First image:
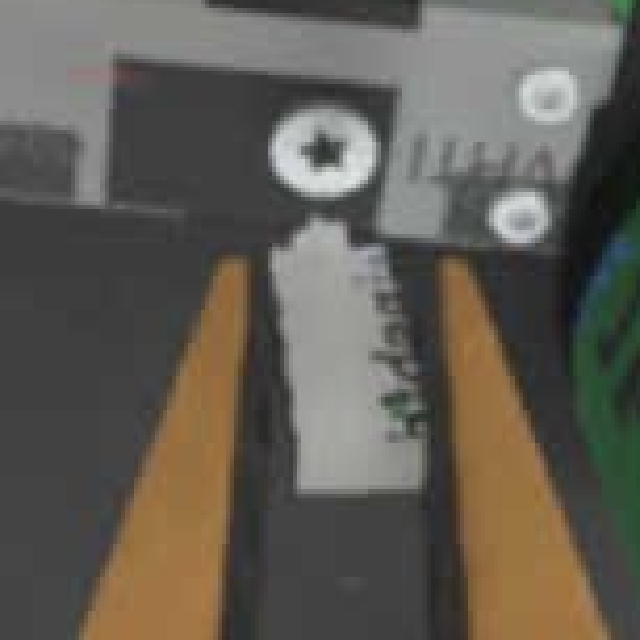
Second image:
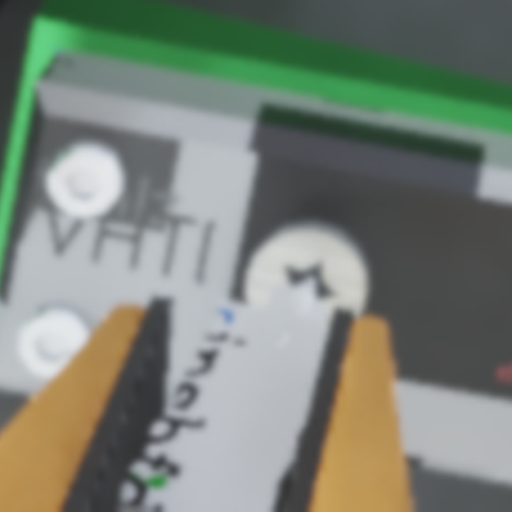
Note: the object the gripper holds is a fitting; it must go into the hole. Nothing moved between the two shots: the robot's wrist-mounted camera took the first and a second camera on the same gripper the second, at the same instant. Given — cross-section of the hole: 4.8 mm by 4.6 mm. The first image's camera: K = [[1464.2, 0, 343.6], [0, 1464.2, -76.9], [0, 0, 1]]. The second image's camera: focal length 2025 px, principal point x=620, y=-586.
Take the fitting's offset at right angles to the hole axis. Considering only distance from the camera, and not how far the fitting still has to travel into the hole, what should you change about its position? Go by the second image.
Move it farther from the camera
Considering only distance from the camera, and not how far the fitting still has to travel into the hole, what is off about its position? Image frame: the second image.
It is too close to the camera
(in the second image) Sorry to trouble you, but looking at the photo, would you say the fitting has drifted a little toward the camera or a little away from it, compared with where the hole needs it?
toward
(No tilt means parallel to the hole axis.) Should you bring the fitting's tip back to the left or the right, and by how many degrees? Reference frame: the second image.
The left, 5.8°
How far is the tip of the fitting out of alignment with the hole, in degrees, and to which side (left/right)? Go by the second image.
5.8 degrees, right
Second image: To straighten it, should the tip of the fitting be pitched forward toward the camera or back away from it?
The tip should be pitched back away from the camera.
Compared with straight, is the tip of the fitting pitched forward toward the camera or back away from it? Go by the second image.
The tip is pitched forward toward the camera.
